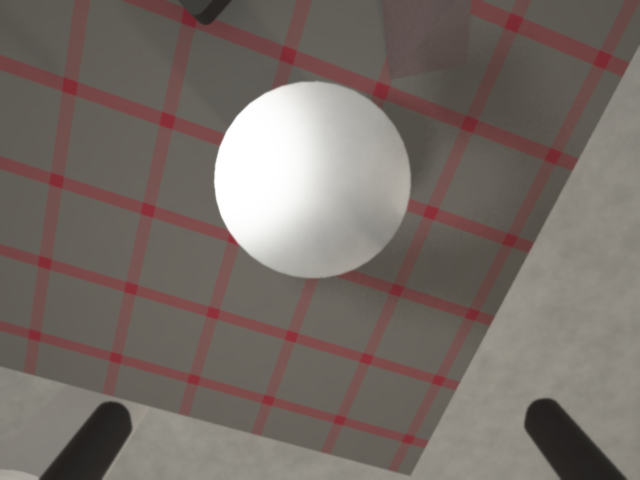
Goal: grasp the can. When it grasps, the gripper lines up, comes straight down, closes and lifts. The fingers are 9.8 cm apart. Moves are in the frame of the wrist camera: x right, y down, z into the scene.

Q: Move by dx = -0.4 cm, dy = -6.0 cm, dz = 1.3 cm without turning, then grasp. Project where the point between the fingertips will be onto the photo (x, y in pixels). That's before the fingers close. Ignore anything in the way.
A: [312, 184]

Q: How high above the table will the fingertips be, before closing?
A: 12.7 cm

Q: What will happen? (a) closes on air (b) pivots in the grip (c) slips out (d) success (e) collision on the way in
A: d

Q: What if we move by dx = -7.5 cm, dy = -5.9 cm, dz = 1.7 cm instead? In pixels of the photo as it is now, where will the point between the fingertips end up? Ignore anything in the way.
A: [78, 189]

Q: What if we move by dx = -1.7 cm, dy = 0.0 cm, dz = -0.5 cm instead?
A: [258, 425]

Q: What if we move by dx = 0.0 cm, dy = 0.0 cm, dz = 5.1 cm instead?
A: [325, 351]

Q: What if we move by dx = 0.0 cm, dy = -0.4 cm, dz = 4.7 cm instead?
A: [325, 344]
